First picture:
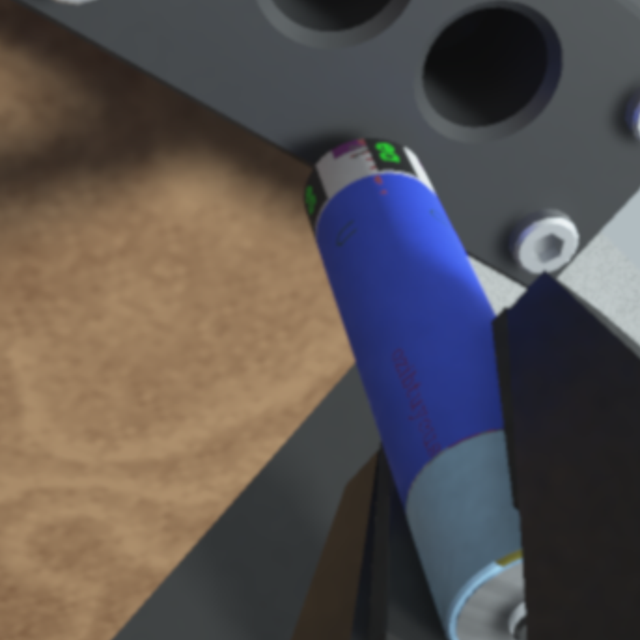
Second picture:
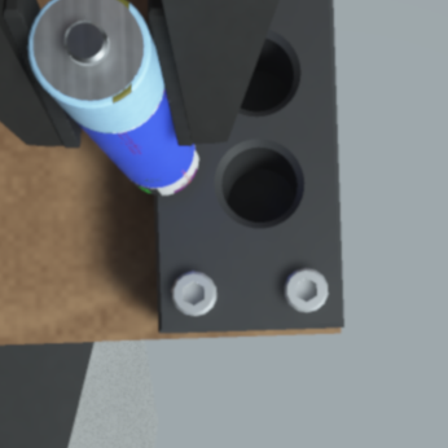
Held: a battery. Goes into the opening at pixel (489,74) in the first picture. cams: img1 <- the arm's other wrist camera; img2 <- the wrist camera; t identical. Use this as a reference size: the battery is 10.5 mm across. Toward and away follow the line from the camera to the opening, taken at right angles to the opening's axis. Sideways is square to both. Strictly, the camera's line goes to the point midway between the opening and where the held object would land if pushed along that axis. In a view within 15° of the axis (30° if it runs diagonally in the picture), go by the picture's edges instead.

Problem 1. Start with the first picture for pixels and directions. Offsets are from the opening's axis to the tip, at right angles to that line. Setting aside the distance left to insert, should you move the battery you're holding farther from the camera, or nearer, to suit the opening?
Nearer
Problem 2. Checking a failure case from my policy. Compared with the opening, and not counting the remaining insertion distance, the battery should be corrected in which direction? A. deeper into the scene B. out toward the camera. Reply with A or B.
B
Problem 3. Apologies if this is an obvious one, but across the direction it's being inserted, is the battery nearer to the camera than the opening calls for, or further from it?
further
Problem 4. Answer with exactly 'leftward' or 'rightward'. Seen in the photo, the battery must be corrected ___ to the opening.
rightward
